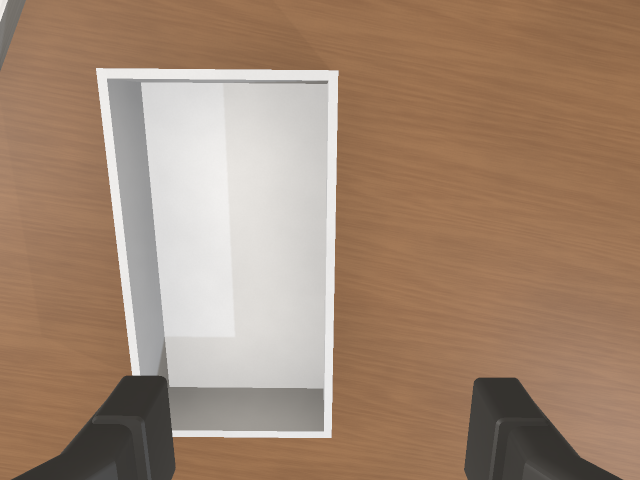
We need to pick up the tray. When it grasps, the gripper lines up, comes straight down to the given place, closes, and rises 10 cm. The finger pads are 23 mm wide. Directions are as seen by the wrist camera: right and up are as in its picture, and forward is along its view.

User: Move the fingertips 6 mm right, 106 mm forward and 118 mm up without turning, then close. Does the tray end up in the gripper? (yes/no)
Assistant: no

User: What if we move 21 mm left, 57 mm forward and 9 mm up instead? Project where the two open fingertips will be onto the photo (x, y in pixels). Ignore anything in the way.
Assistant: (164, 335) and (357, 336)

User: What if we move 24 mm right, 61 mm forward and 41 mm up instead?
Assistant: (292, 243) and (482, 243)

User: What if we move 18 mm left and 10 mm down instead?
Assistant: (92, 467) and (387, 468)

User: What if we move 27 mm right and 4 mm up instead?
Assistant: (290, 406) and (586, 407)

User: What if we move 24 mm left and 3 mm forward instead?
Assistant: (74, 419) and (361, 421)

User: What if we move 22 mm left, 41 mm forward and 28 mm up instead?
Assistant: (143, 285) and (358, 286)

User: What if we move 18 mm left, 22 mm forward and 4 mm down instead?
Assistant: (130, 405) and (376, 407)

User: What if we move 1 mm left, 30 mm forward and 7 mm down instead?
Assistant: (199, 407) and (431, 408)
